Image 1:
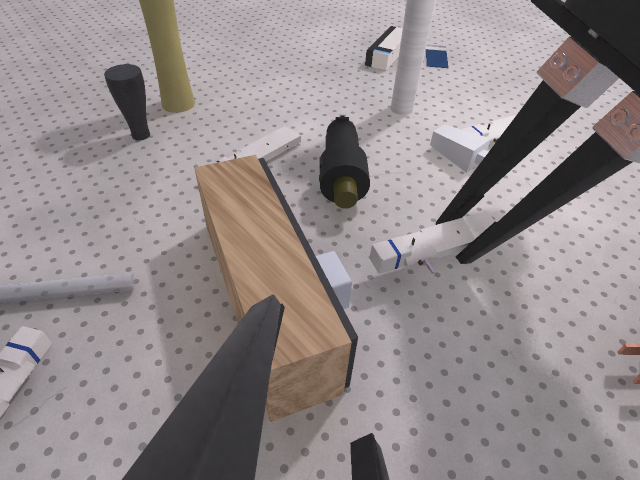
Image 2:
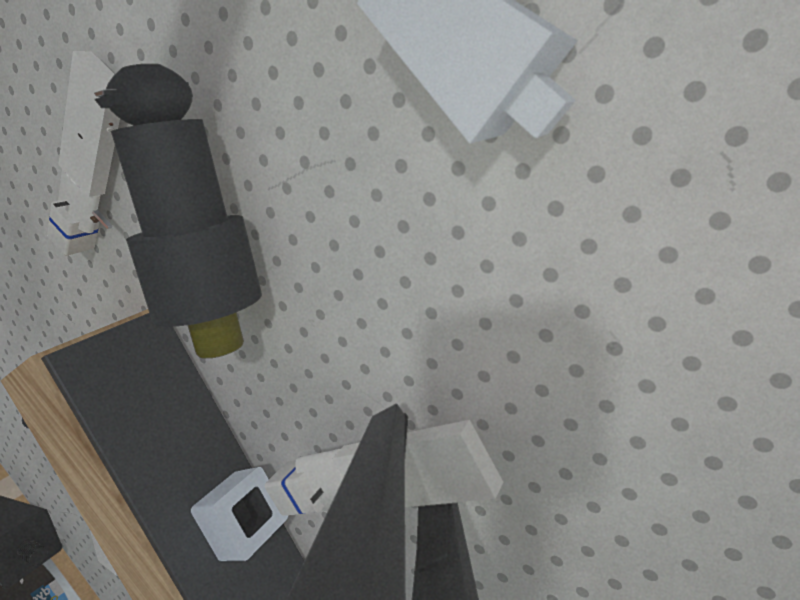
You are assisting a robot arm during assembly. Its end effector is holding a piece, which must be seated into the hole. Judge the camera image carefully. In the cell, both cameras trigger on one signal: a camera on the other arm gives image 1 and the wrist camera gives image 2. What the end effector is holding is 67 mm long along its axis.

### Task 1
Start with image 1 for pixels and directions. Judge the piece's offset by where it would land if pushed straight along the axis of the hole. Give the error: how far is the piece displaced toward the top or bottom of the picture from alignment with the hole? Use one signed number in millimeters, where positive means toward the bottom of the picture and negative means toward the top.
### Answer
-4.3 mm
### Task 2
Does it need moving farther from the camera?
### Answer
No.
